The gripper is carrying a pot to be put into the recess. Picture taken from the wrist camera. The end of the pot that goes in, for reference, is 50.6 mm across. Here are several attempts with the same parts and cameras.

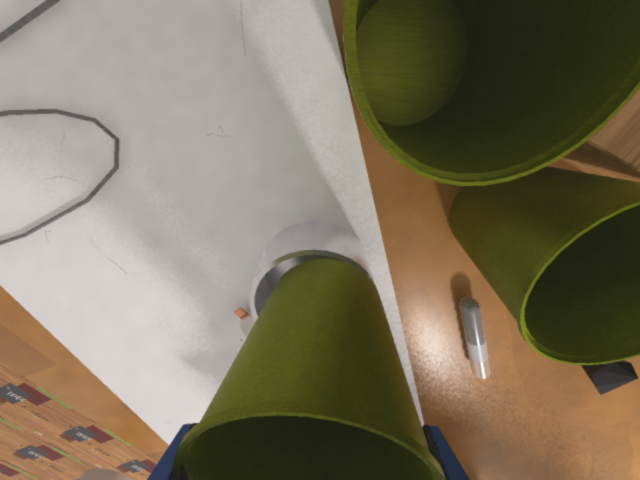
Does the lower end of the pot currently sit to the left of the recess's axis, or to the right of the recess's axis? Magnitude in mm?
Right, 5.7 mm
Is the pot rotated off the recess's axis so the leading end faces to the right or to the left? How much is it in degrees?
Right, 5°
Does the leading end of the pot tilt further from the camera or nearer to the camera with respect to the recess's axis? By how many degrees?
Further, 2°
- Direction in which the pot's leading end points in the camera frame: [0.09, -0.44, 0.90]

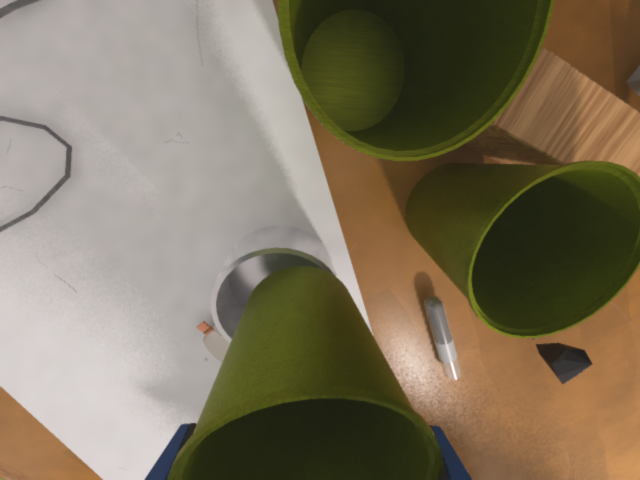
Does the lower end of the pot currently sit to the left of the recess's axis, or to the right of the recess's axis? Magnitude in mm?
Right, 10.3 mm
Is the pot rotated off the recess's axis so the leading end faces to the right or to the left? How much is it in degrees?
0°
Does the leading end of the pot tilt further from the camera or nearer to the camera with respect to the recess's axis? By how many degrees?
0°
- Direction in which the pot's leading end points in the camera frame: [-0.10, -0.36, 0.93]

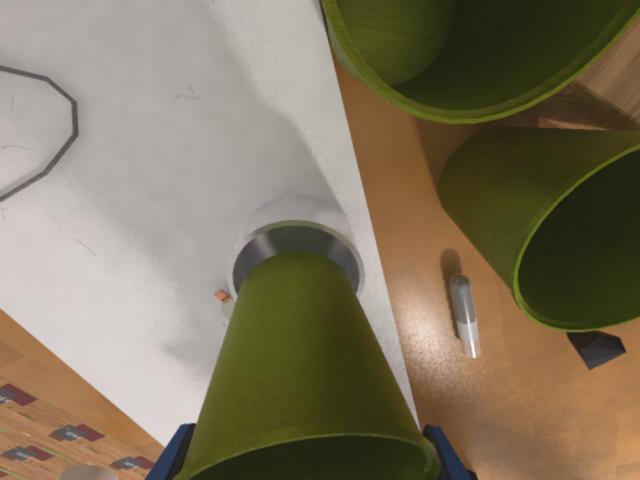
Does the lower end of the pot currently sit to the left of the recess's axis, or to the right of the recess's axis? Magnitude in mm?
Right, 0.3 mm
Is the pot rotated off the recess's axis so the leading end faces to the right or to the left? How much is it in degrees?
Left, 5°
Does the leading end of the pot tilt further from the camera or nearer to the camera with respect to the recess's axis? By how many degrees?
Nearer, 3°
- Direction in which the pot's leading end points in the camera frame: [-0.12, -0.52, 0.84]

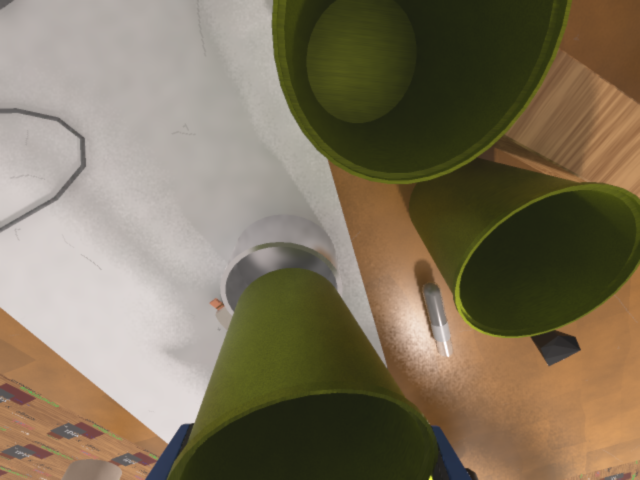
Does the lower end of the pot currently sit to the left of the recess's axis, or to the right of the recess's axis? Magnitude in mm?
Right, 4.6 mm
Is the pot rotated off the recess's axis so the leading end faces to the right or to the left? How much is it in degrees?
Left, 6°
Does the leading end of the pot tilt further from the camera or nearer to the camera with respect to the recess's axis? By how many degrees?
Further, 10°
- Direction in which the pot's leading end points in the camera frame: [-0.17, -0.34, 0.92]

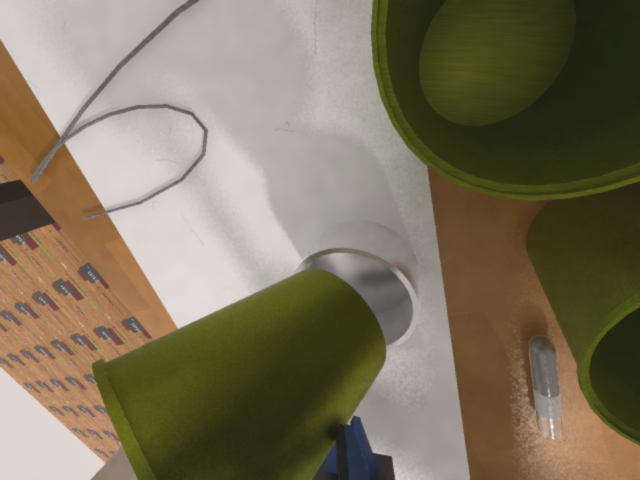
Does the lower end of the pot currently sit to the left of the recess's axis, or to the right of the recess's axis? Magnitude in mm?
Left, 4.6 mm
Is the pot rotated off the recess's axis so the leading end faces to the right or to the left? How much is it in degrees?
Right, 23°
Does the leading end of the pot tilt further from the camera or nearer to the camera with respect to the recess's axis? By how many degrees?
Nearer, 6°
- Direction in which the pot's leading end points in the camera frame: [0.67, -0.35, 0.65]
